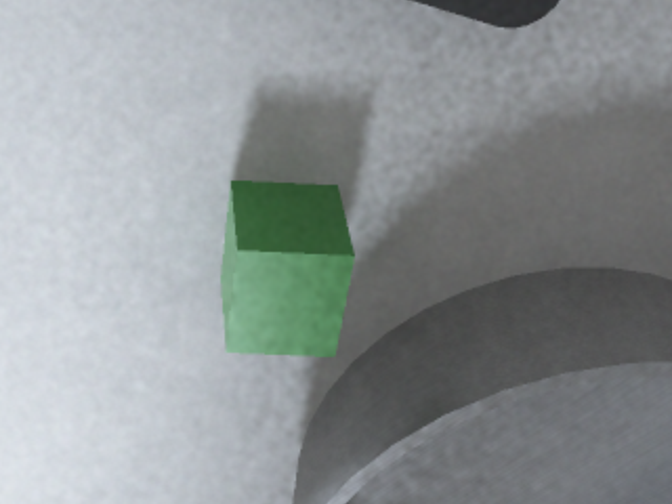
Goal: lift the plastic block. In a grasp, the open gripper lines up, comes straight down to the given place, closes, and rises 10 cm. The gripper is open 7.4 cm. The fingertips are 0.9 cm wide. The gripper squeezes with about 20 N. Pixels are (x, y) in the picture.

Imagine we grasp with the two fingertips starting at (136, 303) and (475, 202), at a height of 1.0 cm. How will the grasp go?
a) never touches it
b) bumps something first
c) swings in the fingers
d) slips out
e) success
e
